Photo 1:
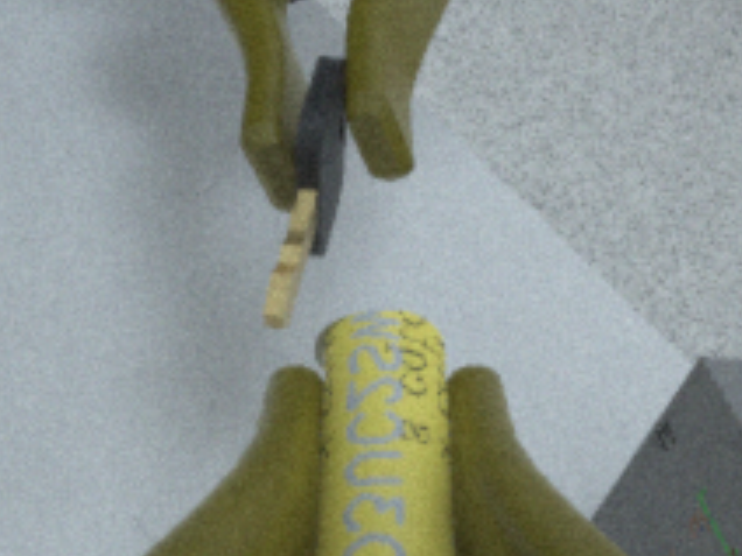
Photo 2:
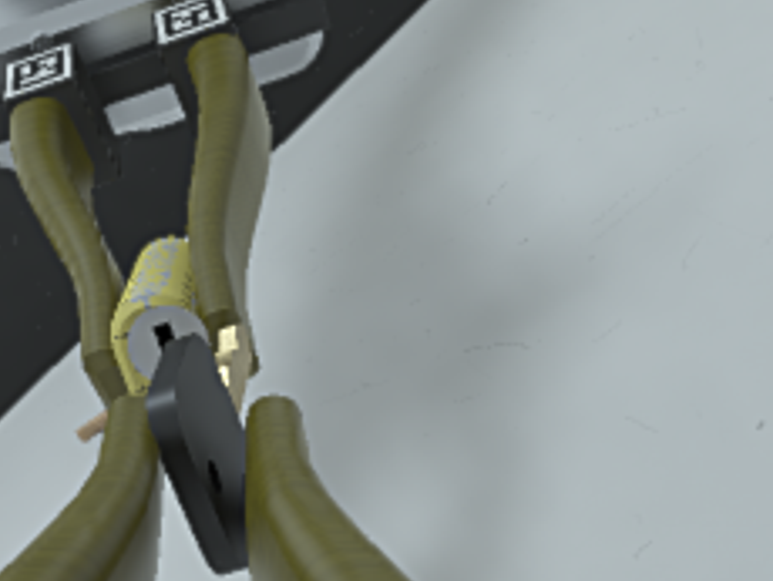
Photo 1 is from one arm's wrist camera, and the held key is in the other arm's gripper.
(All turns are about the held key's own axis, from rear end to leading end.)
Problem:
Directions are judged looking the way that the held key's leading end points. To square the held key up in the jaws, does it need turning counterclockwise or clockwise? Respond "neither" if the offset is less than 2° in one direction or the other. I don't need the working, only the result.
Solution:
clockwise

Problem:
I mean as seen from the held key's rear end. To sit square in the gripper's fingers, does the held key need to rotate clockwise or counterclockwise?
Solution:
clockwise
